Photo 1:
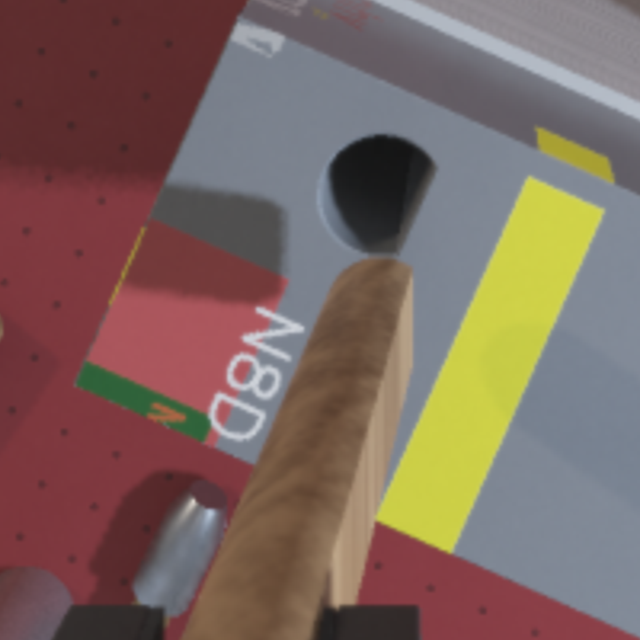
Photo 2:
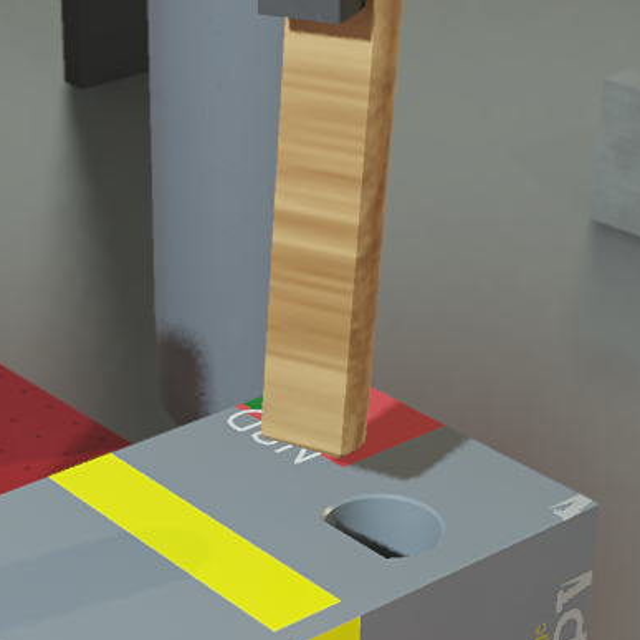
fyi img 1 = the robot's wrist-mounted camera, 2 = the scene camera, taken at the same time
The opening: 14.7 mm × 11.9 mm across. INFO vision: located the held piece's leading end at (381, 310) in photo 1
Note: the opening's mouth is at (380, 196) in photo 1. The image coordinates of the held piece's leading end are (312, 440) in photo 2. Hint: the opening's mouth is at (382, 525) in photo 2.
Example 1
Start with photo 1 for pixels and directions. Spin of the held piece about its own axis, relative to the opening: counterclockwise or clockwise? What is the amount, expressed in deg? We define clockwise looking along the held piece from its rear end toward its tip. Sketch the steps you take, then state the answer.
Across its tip, its midline runs from (345, 309) to (418, 311)
Matched to the opening, that would run from (349, 295) to (414, 326)
So it's rolled about 24° counterclockwise
So: Counterclockwise, 24 degrees
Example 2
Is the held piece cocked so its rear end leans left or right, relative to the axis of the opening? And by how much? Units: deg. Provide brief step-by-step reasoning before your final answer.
Tip at (381, 310)
50 mm back along its center line: (287, 611)
If it were straight, that would be at (328, 628)
The difference has a component of 44.1 px left
At about 13.5 px/mm, that's 44.1 / 13.5 = 3.3 mm
Its rear end leans asin(3.3 / 50) = 4° that way, so its tip points right
So: Left, 4 degrees
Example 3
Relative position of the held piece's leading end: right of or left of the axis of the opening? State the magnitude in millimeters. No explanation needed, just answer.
Right, 2.6 mm
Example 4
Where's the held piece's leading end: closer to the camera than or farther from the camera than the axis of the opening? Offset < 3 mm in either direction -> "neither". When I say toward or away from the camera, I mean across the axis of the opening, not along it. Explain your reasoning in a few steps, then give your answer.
Photo 1: tip at (381, 310), opening at (380, 196)
Photo 2: tip at (312, 440), opening at (382, 525)
Let g be the gap along the axis, d the offset away from photo 1's camera, and s the offset to the right in photo 1
s ≈ 2.6 mm
In photo 1 it looks 11.9 mm out along the axis: 0.36 g + 0.93 d - 0.02 s = 11.9
In photo 2 it looks 10.0 mm out along the axis: 0.86 g + 0.27 d - 0.44 s = 10.0
Solving: g = 10.2 mm, d = 8.9 mm
So: Farther
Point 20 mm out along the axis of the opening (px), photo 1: (365, 267)
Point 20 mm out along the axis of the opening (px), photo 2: (387, 381)
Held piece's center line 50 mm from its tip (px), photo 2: (341, 41)
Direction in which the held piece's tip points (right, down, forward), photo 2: [-0.01, 0.91, 0.42]
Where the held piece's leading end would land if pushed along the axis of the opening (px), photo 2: (311, 511)
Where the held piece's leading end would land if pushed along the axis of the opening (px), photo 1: (388, 271)
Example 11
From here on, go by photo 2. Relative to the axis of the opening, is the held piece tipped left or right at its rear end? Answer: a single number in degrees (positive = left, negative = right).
-3
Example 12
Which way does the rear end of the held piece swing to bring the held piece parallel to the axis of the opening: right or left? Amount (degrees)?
Left, 3 degrees
